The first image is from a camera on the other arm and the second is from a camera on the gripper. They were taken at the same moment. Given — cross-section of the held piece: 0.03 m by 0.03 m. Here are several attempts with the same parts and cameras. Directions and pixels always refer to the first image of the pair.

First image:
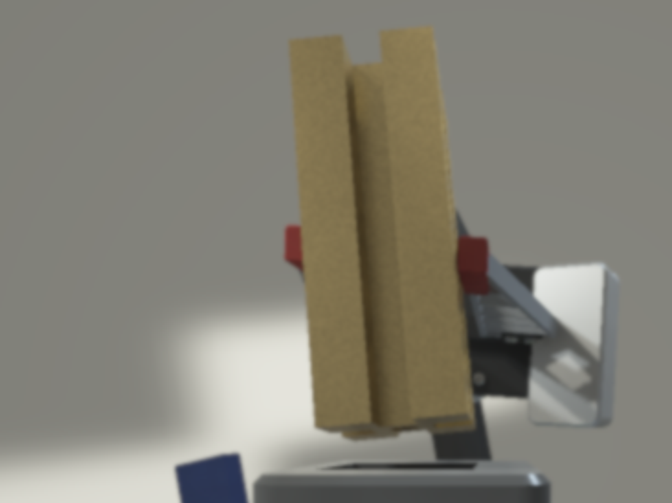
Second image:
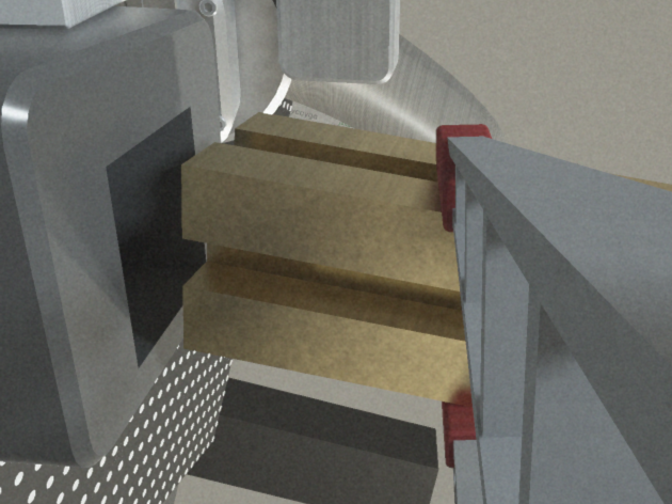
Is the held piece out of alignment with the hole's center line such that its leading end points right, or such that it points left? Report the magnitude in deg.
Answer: right, 5 deg
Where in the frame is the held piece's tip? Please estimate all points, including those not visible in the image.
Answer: (404, 428)
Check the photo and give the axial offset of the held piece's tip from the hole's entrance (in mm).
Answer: 8.3 mm

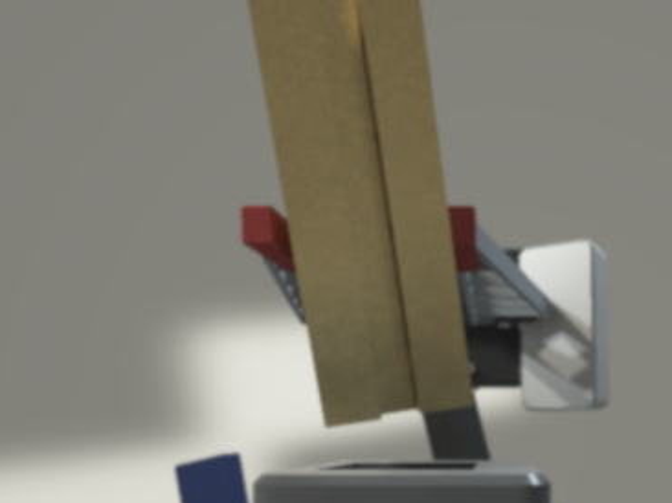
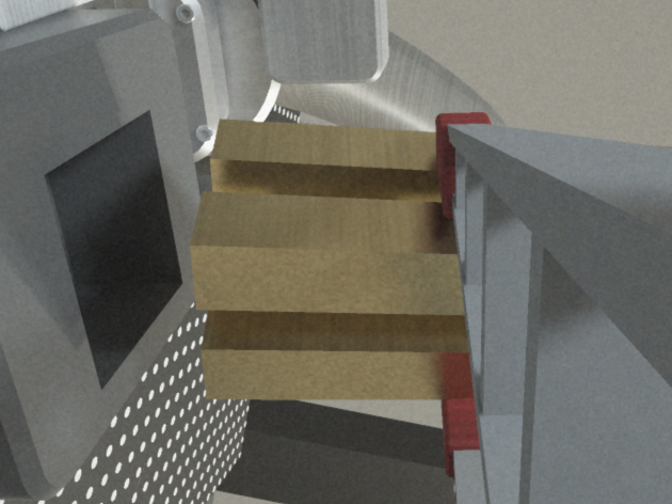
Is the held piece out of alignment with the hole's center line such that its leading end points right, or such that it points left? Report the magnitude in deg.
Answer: right, 9 deg
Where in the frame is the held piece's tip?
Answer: (394, 409)
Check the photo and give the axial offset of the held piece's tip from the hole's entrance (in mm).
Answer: 12.8 mm

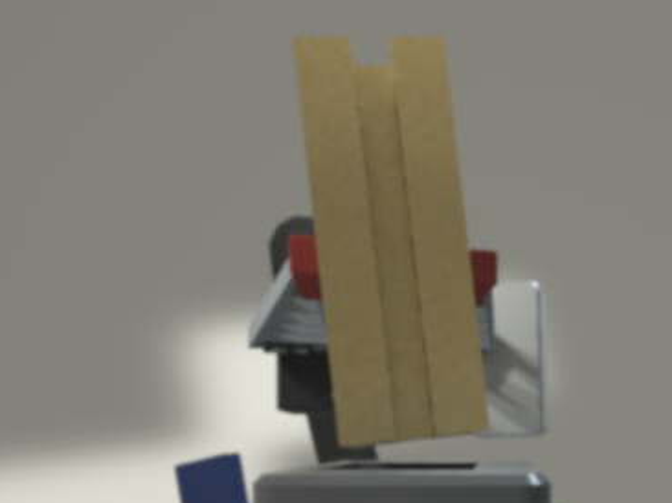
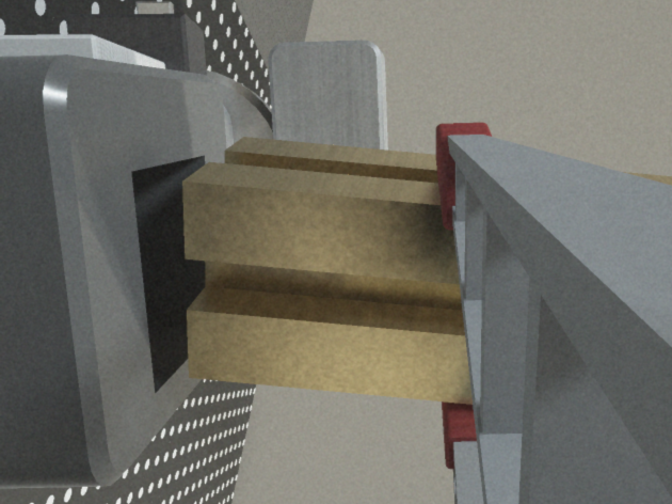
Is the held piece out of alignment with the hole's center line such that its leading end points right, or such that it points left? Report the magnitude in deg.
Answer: right, 7 deg
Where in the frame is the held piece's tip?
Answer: (415, 439)
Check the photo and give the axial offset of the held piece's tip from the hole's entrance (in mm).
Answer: 6.0 mm

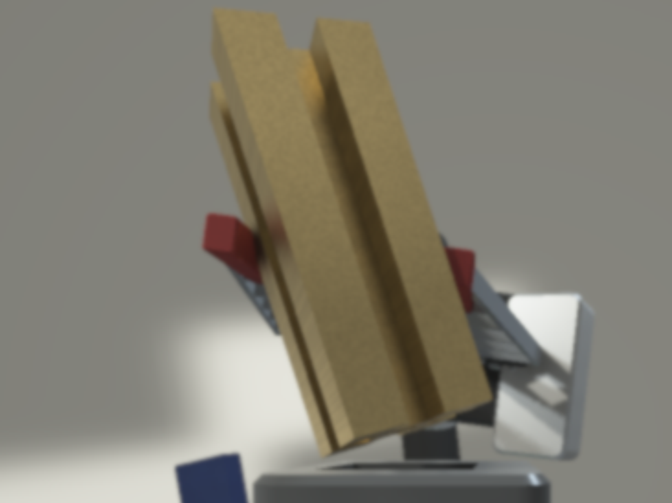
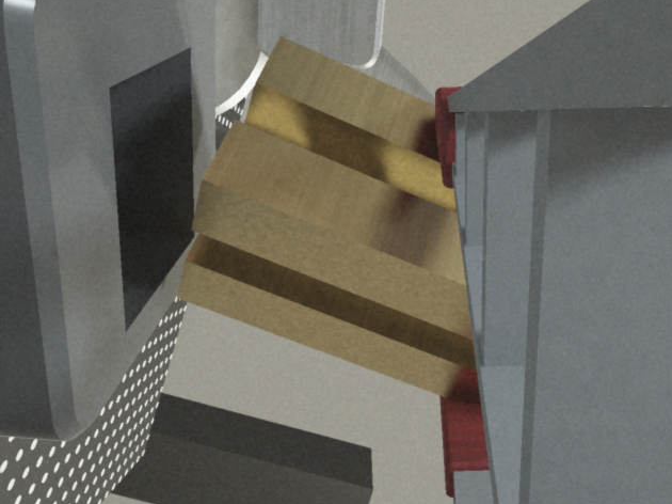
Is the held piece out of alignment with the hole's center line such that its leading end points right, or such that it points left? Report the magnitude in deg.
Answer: right, 18 deg
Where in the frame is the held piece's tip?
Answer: (403, 430)
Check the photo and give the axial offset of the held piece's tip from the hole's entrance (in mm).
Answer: 8.0 mm
